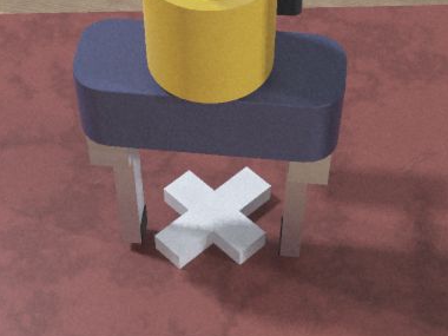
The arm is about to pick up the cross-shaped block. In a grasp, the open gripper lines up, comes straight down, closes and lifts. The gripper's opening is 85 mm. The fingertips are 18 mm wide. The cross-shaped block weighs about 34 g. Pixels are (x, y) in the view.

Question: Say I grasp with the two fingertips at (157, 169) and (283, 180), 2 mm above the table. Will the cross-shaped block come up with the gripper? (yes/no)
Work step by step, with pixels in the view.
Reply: Way in: clear.
The fingers overlap it by 11 mm from their tips.
They only catch its edge, so the first finger pushes it aside.
Answer: no
